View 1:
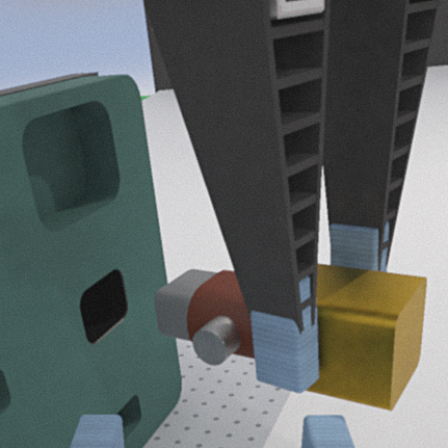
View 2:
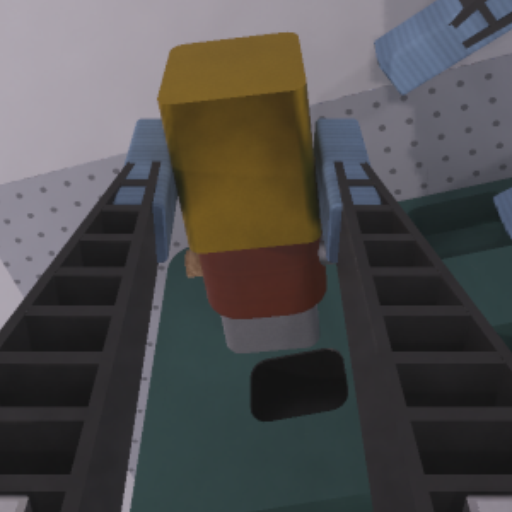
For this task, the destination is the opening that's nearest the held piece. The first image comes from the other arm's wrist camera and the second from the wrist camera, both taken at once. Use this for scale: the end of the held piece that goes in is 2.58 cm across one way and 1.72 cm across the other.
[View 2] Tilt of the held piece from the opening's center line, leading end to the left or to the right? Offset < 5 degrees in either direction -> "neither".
Left
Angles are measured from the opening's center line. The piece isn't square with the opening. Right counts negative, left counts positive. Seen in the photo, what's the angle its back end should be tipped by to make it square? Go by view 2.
8°
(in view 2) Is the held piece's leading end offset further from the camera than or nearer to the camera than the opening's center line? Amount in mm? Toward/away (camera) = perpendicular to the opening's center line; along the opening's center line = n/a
Nearer, 4.6 mm
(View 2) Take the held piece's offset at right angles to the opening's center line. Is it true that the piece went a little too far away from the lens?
No
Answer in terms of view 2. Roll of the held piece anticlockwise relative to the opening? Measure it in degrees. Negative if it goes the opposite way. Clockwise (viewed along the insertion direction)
0
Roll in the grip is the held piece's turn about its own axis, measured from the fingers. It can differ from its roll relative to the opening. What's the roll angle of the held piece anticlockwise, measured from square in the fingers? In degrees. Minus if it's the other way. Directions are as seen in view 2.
0
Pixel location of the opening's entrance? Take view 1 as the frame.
(105, 305)
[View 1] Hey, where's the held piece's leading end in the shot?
(176, 301)
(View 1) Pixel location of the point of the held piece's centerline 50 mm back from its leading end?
(306, 324)
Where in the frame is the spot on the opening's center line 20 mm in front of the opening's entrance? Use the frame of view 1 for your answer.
(151, 310)
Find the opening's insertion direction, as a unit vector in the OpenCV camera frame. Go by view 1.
[-0.91, -0.12, 0.39]
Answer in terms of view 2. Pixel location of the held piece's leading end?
(273, 326)
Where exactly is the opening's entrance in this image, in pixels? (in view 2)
(297, 383)
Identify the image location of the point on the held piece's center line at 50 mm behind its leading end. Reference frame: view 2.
(250, 180)
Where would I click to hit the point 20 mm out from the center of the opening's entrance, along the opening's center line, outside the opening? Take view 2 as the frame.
(281, 338)
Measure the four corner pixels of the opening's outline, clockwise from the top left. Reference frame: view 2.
(251, 362), (340, 346), (349, 406), (251, 423)
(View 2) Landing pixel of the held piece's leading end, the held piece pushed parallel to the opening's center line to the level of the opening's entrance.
(298, 397)
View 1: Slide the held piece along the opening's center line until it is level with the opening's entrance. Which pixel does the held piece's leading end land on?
(103, 294)
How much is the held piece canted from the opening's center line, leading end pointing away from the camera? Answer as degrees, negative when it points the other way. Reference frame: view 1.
+7
